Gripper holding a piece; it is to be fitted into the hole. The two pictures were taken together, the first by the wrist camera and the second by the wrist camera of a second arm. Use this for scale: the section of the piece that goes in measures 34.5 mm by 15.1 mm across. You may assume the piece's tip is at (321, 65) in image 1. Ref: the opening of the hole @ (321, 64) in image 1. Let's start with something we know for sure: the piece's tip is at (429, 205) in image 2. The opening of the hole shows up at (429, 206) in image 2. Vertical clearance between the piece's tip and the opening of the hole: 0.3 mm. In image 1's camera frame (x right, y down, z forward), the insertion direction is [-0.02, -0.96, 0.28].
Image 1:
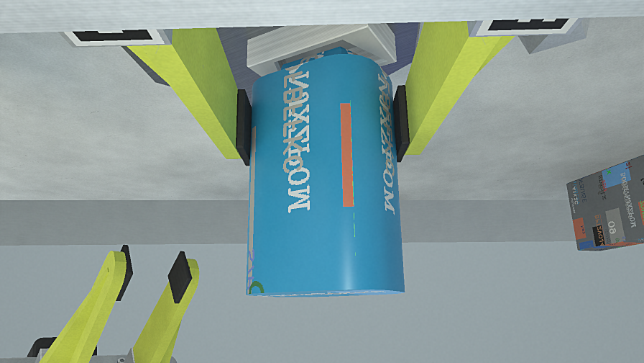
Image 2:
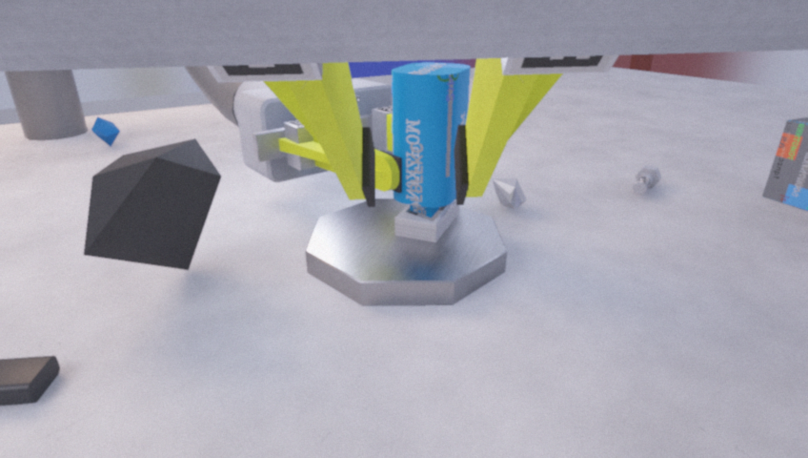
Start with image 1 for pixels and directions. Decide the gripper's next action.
It's lined up and straight, so slide it straight in.
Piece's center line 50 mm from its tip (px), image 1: (323, 207)
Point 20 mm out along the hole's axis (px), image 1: (322, 118)
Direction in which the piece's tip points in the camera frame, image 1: [-0.01, -0.96, 0.27]
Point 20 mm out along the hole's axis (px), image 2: (430, 173)
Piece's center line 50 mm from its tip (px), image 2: (430, 119)
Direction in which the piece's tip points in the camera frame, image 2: [0.00, 0.91, 0.42]
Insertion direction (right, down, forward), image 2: [-0.01, 0.91, 0.42]
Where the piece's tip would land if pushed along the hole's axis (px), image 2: (429, 205)
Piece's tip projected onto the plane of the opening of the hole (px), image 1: (321, 64)
